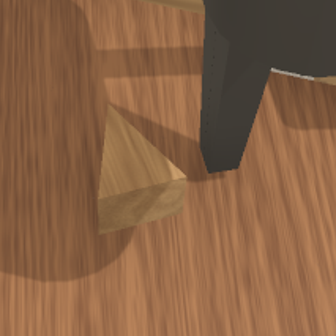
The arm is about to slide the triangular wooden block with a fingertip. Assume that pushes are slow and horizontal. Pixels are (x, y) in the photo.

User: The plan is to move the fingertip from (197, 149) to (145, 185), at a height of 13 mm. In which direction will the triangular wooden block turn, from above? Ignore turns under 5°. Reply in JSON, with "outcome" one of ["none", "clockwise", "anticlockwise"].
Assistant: {"outcome": "clockwise"}
